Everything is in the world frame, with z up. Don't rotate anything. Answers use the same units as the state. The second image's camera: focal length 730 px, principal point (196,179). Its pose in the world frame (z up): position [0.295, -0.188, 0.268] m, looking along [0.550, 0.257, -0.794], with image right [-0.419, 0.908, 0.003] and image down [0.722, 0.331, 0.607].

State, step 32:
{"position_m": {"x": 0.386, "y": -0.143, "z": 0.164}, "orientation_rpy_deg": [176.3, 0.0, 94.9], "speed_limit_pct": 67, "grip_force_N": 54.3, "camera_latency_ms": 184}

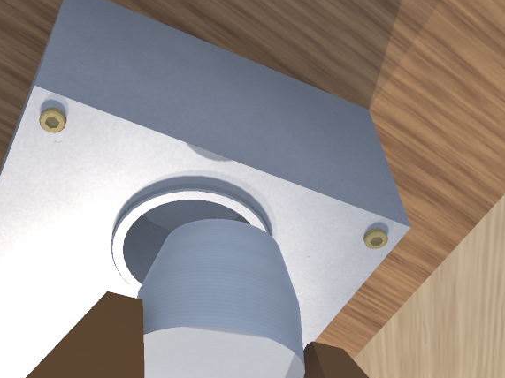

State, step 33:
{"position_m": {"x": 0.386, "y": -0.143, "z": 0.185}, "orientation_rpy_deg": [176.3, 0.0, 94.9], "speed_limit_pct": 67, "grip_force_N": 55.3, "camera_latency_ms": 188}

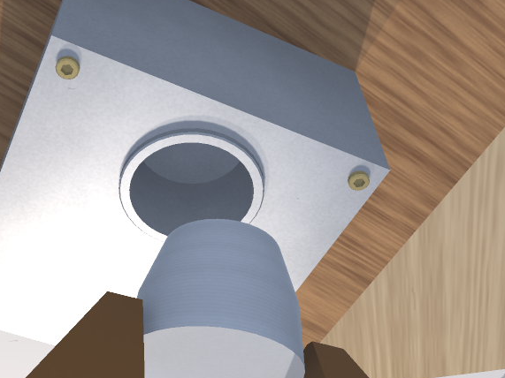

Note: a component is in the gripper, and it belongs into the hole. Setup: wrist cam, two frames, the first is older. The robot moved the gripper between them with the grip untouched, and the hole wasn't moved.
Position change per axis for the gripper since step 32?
{"x": 0.000, "y": 0.000, "z": 0.021}

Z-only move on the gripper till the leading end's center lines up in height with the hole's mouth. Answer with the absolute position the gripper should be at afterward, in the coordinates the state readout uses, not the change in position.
{"x": 0.386, "y": -0.143, "z": 0.149}
